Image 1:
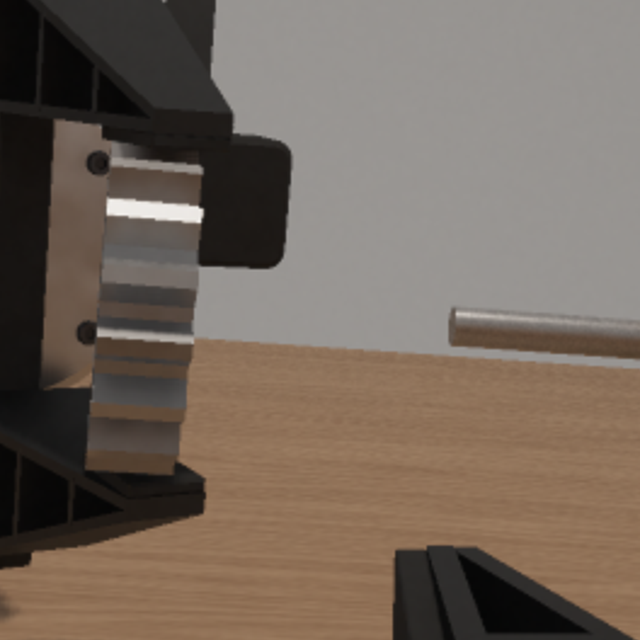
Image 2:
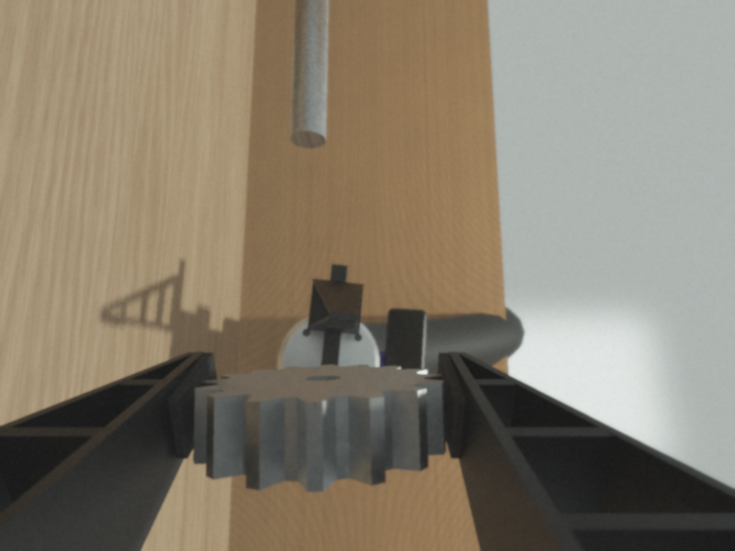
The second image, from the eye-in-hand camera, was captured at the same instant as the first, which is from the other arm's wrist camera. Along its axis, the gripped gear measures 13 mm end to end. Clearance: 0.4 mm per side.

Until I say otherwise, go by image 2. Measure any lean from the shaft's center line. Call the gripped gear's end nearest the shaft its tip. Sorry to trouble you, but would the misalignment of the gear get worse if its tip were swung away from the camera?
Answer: No
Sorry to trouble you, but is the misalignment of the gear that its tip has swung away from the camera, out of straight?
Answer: No
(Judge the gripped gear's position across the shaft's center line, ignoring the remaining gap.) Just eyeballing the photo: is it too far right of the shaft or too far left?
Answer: It's too far right.
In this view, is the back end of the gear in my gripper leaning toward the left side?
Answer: No
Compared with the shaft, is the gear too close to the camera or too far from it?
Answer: Too far
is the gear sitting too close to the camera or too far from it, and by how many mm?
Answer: too far from the camera, 16.4 mm
